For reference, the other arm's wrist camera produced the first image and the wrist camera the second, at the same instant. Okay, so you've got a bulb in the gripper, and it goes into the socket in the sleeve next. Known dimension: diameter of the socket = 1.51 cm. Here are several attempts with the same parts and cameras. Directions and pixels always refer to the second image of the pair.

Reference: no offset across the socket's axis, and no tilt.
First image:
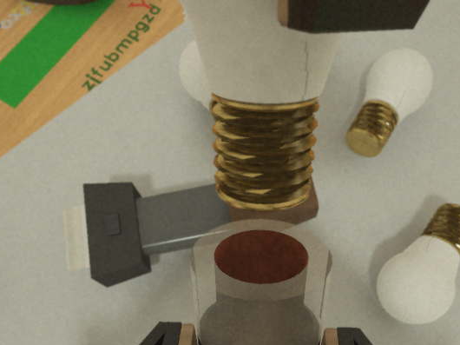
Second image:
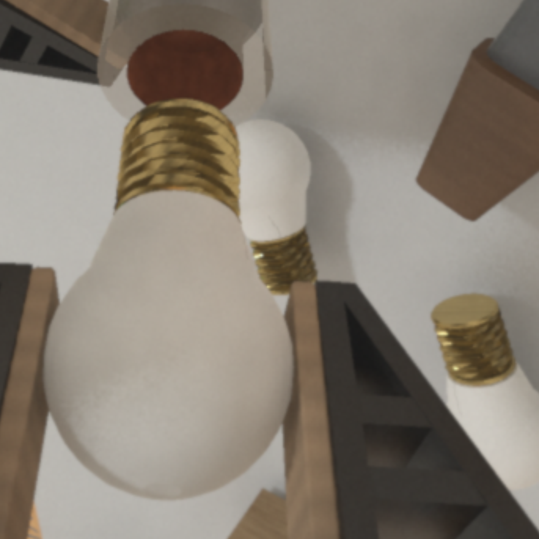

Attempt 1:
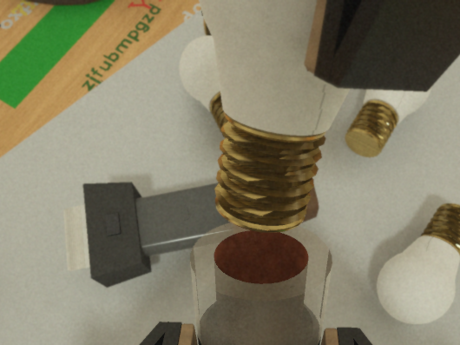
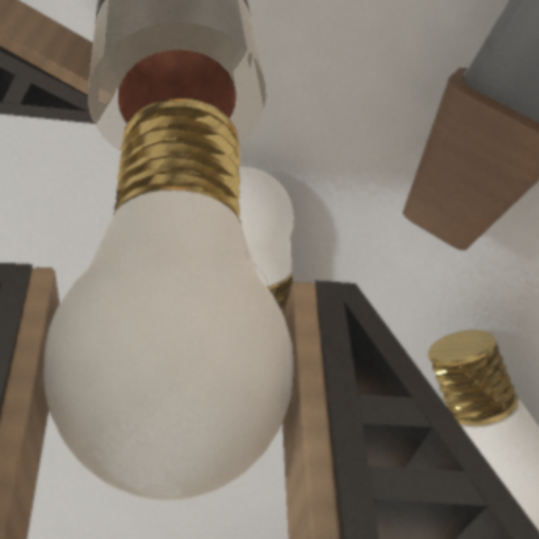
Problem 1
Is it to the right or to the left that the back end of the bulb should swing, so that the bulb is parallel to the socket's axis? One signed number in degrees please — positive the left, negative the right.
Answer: -5
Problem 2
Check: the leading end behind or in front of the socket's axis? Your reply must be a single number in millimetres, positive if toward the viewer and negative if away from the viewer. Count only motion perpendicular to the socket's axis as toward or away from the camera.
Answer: 0

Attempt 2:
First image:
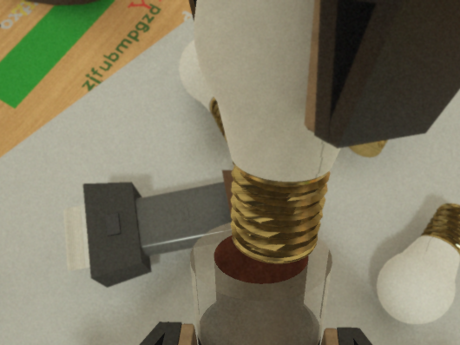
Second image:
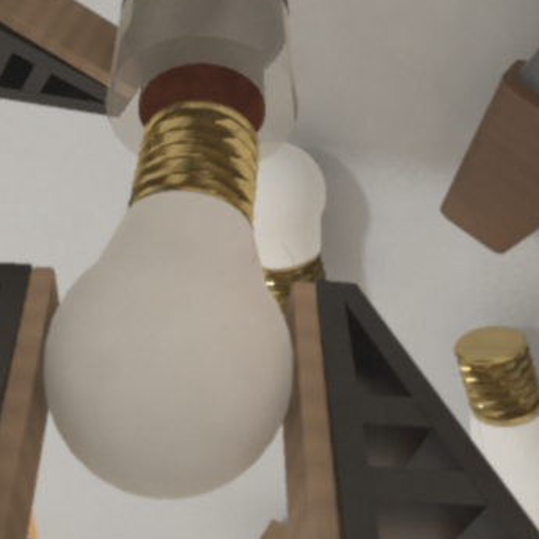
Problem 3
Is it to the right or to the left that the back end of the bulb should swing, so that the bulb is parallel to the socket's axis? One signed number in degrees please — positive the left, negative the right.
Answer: -5
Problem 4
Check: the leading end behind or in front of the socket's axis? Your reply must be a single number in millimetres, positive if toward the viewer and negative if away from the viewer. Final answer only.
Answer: -2

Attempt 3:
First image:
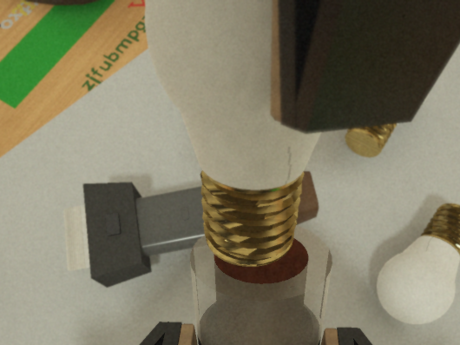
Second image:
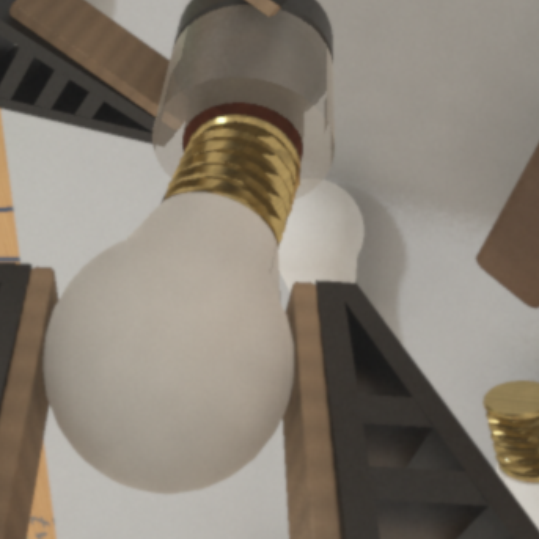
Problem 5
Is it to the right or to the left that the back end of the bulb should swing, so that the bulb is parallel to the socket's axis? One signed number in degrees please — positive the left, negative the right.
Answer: -10
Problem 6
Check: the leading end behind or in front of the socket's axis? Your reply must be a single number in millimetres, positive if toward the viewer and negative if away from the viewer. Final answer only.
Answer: 2
